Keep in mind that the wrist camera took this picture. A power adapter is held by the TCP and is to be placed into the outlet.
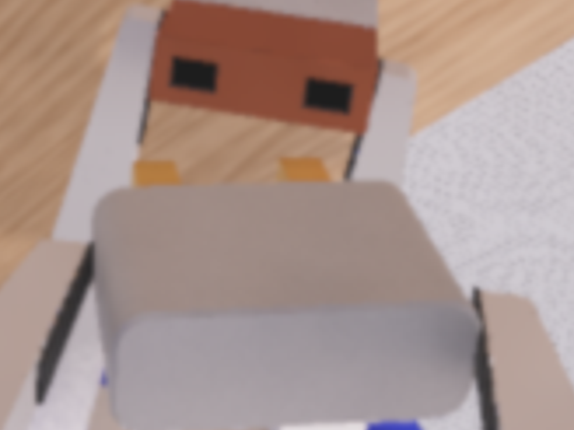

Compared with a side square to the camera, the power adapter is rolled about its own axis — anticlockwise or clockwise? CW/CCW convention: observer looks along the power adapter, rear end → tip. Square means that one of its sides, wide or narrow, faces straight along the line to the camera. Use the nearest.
clockwise
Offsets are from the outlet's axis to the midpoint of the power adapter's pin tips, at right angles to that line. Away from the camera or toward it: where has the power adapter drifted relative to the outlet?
Away from it
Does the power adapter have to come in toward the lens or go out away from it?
in
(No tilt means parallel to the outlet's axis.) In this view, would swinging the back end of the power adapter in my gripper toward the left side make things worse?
No
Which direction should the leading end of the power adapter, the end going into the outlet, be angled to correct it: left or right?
right
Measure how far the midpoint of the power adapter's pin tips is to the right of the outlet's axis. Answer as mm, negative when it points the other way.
-2
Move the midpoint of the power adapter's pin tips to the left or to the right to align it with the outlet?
right
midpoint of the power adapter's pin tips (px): (225, 169)
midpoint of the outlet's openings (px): (260, 85)
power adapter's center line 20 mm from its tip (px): (251, 241)
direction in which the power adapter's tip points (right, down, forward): [-0.13, -0.31, 0.94]
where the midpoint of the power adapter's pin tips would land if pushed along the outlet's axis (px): (239, 114)
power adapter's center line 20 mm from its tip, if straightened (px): (209, 234)
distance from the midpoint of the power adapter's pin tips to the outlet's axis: 6 mm
